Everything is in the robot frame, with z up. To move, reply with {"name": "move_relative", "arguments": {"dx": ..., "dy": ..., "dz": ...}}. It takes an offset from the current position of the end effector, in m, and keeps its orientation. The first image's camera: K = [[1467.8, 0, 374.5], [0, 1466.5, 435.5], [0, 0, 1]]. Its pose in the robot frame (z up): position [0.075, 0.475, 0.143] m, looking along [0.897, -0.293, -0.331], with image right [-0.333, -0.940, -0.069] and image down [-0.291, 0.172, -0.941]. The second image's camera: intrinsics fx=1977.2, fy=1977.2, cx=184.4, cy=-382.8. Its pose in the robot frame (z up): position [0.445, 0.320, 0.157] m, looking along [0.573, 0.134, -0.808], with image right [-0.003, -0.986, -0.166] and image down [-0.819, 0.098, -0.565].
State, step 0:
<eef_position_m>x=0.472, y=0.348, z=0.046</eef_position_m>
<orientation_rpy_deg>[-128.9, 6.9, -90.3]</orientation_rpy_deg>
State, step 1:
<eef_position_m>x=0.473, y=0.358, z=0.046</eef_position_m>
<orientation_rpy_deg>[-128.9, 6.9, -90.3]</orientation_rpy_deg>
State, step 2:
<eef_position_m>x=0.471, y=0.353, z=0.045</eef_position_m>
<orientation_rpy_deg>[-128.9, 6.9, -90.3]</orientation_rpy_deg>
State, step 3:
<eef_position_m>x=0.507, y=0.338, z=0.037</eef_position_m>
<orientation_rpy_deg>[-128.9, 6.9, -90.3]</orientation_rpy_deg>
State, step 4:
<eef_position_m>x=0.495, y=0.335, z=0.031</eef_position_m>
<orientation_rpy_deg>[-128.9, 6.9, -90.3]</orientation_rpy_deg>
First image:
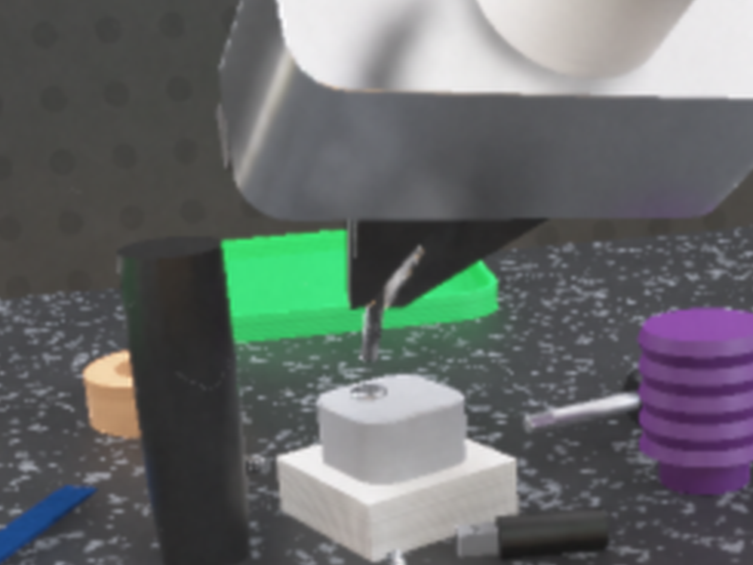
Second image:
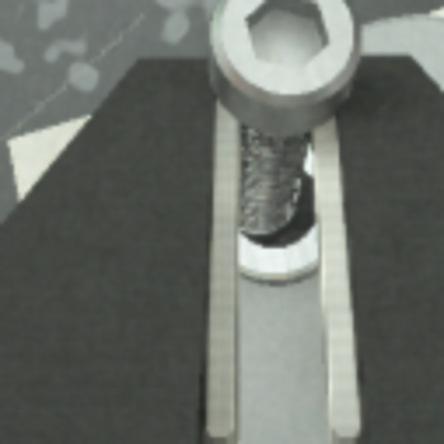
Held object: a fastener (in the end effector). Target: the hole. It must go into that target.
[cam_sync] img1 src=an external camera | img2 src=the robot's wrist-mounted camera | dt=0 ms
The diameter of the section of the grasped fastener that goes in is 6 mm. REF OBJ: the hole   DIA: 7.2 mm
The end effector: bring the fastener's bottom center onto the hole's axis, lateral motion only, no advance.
{"name": "move_relative", "arguments": {"dx": 0.003, "dy": 0.000, "dz": 0.000}}
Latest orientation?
[-128.9, 6.9, -90.3]
